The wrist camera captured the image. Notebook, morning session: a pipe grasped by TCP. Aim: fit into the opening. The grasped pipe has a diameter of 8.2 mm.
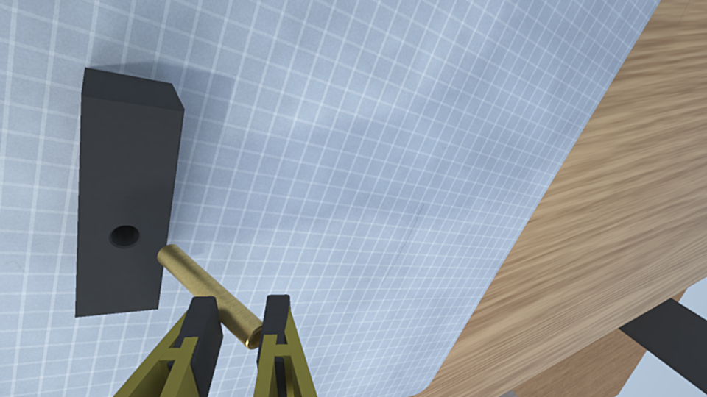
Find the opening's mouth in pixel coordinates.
[125, 236]
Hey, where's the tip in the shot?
[168, 254]
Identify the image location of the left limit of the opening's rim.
[110, 238]
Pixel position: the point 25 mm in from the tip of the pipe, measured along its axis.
[206, 289]
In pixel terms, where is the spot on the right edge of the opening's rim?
[139, 234]
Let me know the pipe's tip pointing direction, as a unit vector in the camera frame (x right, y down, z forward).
[-0.75, -0.39, 0.54]
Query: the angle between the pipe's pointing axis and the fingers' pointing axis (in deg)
44
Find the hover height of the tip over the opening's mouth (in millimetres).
14
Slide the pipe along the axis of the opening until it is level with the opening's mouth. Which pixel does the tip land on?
[164, 233]
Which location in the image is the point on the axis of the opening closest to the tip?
[127, 259]
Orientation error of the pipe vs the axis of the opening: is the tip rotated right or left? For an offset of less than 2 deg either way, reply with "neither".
Left
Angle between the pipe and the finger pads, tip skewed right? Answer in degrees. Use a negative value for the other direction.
-44
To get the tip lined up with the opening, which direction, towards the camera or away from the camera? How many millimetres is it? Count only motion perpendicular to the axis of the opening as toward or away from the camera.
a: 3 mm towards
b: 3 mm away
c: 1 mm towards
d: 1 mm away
c
